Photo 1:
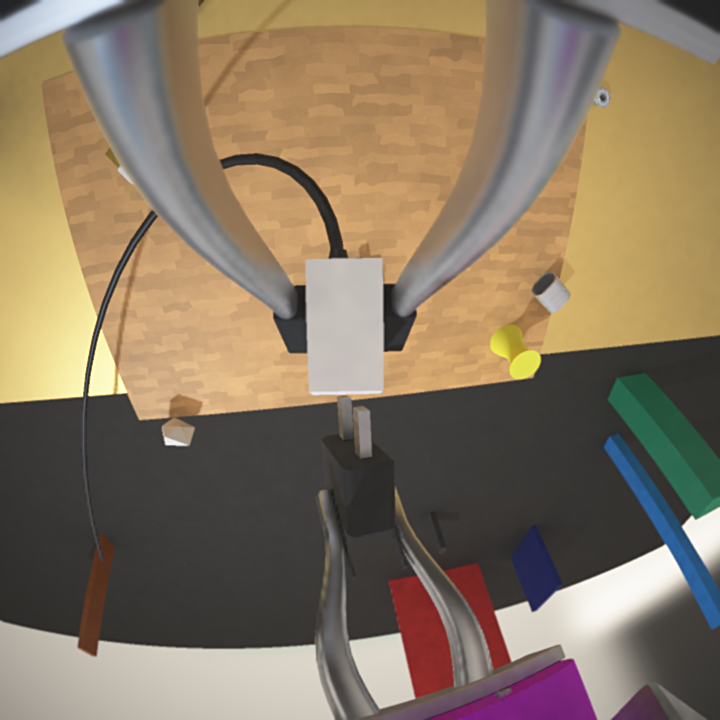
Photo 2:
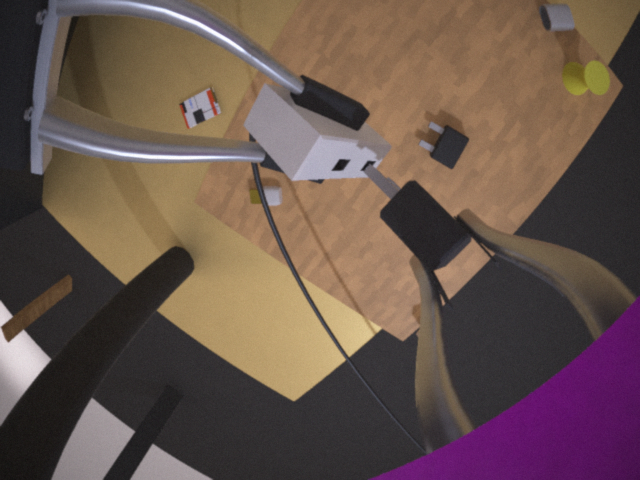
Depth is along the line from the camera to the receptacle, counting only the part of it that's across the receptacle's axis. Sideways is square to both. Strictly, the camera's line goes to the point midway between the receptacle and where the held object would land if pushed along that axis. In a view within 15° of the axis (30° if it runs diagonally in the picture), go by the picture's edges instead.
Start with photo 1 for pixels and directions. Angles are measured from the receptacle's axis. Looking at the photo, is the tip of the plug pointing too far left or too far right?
It's pointing too far left.
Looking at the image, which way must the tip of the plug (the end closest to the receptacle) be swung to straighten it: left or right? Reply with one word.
right
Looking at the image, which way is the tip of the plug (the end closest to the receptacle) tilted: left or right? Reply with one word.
left
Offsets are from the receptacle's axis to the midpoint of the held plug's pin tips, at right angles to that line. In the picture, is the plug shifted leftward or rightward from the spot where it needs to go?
It's shifted rightward.
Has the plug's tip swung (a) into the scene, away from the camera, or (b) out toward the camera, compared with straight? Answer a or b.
a
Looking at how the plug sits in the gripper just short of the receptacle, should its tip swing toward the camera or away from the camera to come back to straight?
Its tip should swing 3° toward the camera.
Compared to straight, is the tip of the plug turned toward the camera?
No
